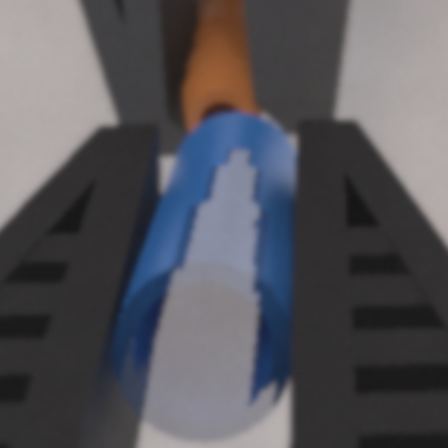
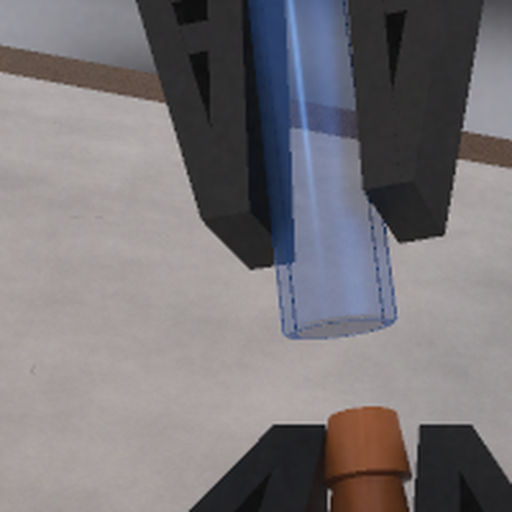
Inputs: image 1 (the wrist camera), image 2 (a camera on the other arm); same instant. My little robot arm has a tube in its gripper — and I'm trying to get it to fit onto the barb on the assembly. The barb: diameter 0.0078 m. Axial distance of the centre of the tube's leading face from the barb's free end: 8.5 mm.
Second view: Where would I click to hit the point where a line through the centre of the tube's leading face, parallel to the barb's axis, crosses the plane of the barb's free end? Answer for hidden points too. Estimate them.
[346, 422]

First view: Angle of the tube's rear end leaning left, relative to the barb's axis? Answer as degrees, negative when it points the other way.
1

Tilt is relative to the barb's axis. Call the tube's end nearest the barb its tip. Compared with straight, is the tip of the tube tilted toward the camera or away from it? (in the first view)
The tip is tilted 11° away from the camera.

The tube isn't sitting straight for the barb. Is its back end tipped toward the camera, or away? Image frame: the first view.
Toward

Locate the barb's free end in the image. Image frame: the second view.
[362, 417]

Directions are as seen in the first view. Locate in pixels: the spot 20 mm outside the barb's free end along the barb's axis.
[206, 235]

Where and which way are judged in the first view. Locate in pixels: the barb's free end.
[221, 122]

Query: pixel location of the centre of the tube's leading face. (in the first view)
[236, 174]

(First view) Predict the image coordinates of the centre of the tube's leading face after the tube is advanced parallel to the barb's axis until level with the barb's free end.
[241, 130]

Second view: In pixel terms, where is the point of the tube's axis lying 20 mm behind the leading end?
[316, 119]

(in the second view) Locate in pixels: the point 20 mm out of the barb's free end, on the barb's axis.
[348, 206]

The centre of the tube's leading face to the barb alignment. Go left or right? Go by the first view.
left

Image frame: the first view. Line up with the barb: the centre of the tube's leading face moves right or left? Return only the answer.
left

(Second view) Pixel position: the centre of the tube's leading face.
[340, 329]

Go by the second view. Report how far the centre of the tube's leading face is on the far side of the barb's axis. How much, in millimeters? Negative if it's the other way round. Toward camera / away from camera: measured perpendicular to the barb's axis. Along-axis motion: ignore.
1
